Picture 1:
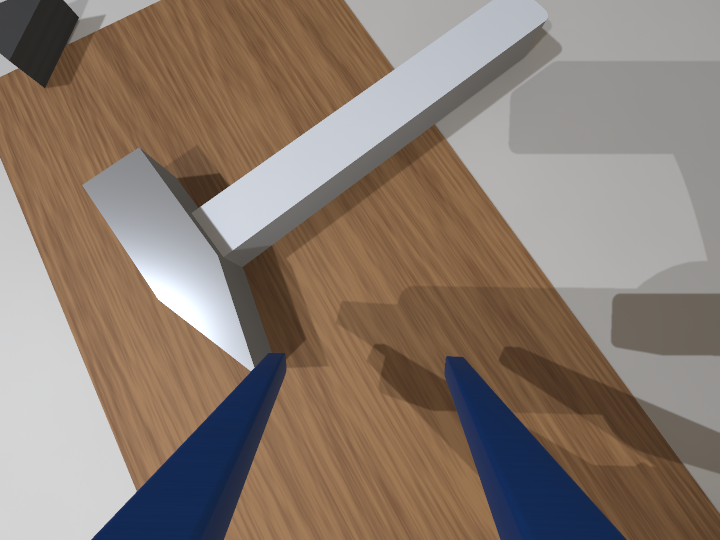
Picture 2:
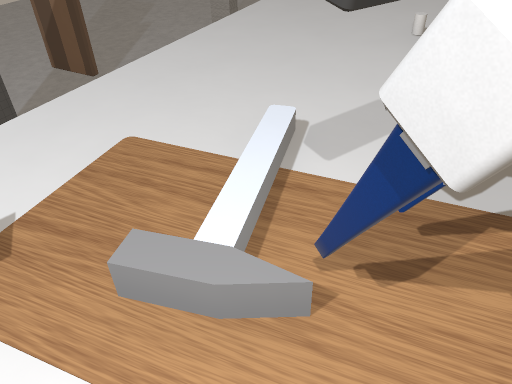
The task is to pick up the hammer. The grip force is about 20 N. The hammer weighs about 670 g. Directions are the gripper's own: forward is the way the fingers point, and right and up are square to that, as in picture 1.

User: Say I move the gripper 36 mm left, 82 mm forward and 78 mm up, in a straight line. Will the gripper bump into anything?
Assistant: Yes

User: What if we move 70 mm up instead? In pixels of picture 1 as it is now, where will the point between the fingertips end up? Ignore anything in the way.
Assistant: [368, 151]

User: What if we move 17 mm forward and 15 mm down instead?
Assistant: [365, 368]

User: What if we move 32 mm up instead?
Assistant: [366, 279]

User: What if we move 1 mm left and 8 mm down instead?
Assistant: [362, 382]

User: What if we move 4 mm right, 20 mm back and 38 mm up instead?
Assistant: [382, 282]

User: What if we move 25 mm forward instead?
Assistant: [365, 328]
